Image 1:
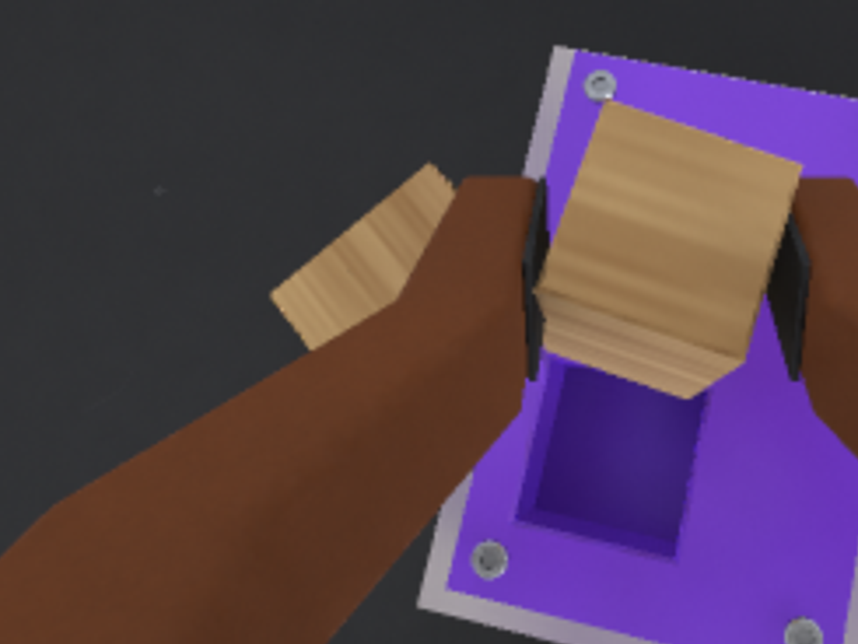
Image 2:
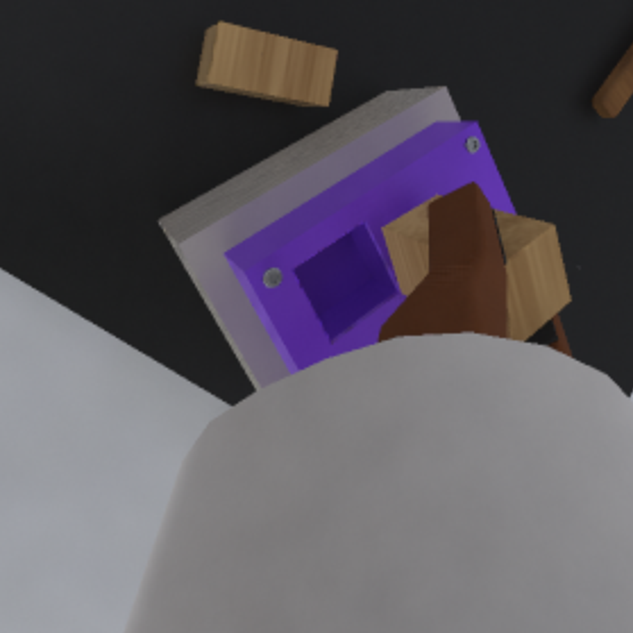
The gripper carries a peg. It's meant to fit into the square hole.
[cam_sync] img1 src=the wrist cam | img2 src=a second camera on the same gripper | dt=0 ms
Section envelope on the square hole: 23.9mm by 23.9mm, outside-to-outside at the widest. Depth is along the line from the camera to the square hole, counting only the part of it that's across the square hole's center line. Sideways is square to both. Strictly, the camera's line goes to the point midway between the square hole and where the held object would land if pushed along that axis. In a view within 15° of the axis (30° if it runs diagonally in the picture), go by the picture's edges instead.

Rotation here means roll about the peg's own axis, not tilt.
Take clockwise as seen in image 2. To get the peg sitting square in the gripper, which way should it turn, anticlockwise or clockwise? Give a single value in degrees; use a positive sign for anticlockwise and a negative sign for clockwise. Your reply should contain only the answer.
18.6
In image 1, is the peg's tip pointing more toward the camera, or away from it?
Away
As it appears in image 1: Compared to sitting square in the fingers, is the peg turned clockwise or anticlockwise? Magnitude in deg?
18.6 deg clockwise
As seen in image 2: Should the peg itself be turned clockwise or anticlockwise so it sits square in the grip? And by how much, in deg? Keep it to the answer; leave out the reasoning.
18.6 deg anticlockwise
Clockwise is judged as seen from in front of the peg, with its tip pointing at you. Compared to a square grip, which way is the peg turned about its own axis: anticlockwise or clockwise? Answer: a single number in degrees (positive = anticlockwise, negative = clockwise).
18.6
